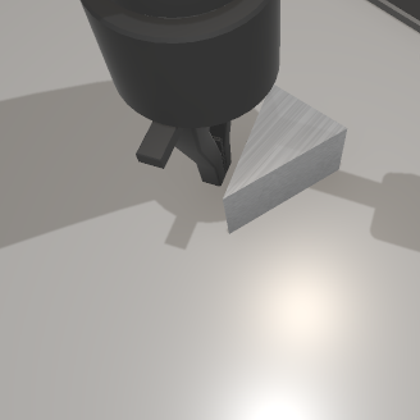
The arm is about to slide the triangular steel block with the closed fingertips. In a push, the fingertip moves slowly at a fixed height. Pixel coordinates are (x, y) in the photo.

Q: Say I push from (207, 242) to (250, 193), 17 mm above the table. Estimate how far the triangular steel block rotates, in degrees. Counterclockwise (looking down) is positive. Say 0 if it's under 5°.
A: 0
